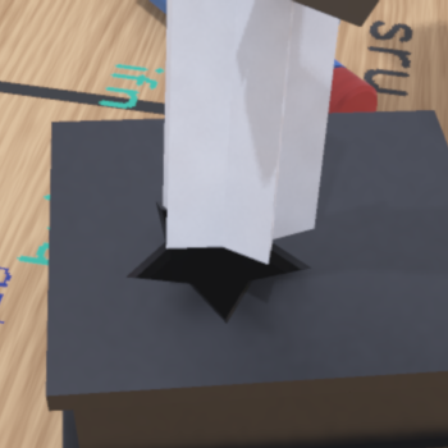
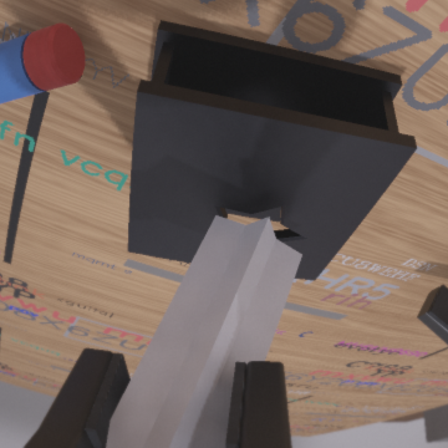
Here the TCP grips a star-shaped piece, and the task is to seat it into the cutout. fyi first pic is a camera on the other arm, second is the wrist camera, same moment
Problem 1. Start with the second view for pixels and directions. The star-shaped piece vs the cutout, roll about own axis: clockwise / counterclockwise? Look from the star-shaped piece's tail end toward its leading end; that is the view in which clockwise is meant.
Counterclockwise
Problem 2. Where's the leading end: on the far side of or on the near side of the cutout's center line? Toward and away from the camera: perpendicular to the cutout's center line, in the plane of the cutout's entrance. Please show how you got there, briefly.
The second view: leading end at (255, 243), cutout at (254, 230)
The first view: leading end at (232, 226), cutout at (216, 251)
Let g be the gap along the axis, d the offset away from the second view's camera, and s the offset to the right in the second view
s ≈ 0.5 mm
In the second view it looks 3.5 mm out along the axis: 0.86 g + 0.51 d = 3.5
In the first view it looks 2.5 mm across the axis (right is positive): -0.95 d + 0.32 s = 2.5
Solving: g = 5.5 mm, d = -2.5 mm
Answer: Near side
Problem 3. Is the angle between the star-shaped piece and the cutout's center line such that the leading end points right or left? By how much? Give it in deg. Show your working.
Leading end at (255, 243)
50 mm back along its center line: (187, 397)
If it were straight, that would be at (248, 415)
The difference has a component of 60.6 px left
At about 4.19 px/mm, that's 60.6 / 4.19 = 14.5 mm
Its tail end leans asin(14.5 / 50) = 17° that way, so its leading end points right
Answer: 17 degrees right
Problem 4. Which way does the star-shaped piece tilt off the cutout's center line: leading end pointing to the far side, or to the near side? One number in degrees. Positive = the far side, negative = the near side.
7
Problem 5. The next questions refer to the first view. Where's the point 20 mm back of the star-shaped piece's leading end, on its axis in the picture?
(240, 110)
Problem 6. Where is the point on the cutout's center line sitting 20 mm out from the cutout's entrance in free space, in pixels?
(219, 159)
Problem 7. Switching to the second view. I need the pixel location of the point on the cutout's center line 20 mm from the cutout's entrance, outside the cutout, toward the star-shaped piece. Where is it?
(251, 291)
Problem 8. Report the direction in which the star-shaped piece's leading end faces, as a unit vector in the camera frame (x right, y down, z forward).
[0.28, -0.58, 0.76]
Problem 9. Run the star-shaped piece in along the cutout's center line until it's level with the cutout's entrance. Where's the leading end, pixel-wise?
(255, 226)
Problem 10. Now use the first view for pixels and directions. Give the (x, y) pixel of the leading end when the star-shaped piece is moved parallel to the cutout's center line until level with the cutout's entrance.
(231, 250)
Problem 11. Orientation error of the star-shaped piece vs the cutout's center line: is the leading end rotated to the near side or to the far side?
Near side
